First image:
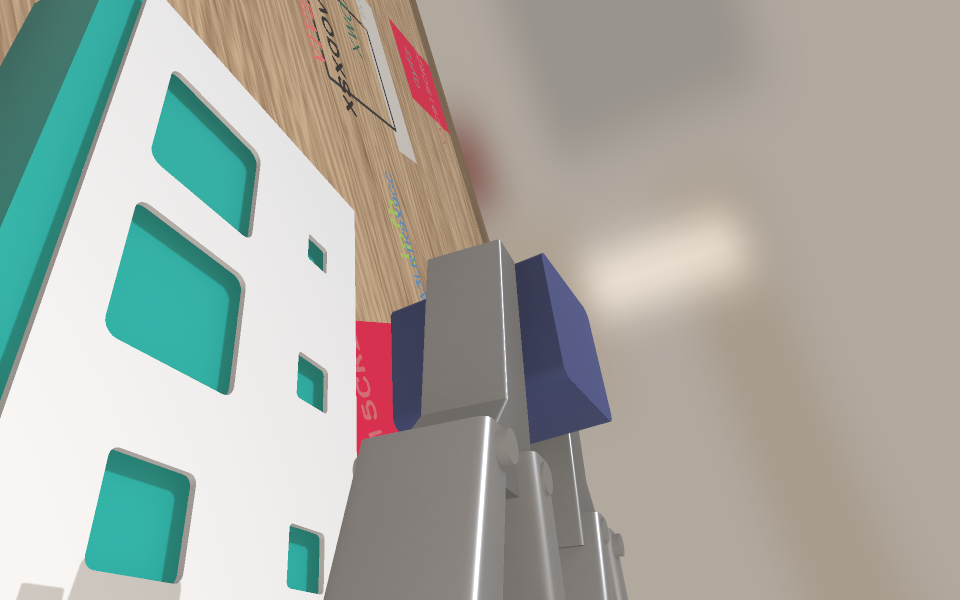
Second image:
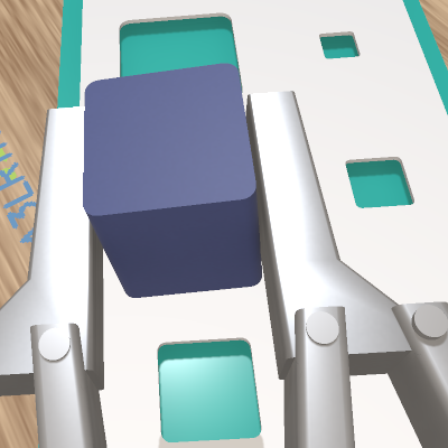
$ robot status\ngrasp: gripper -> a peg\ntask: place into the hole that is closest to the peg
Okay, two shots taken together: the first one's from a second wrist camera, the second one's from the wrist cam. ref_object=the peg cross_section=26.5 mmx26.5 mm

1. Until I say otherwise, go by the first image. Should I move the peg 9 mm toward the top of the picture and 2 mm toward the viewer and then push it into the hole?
Not yet. That move goes the wrong way. Tilt the peg's tail end 5 deg away from the viewer, pivoting on its leading end. Move the peg 9 mm toward the bottom of the picture and 2 mm toward the viewer. Then guide it straight in.
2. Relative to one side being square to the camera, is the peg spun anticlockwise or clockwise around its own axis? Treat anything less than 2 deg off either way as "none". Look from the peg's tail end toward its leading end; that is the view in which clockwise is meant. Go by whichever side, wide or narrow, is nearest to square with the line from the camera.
Clockwise
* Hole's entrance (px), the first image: (146, 516)
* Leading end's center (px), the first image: (428, 388)
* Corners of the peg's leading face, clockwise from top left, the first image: (390, 307), (454, 358), (463, 466), (393, 428)
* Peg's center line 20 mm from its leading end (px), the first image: (514, 359)
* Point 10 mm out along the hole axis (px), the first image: (180, 506)
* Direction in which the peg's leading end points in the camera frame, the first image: [-0.88, 0.33, 0.33]
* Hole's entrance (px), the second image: (207, 387)
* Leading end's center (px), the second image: (187, 228)
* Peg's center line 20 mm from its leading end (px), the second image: (174, 177)
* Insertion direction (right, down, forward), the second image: [0.08, 0.62, 0.78]
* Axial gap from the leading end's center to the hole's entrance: 76 mm
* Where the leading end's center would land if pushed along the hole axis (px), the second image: (194, 356)
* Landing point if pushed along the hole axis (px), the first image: (144, 476)
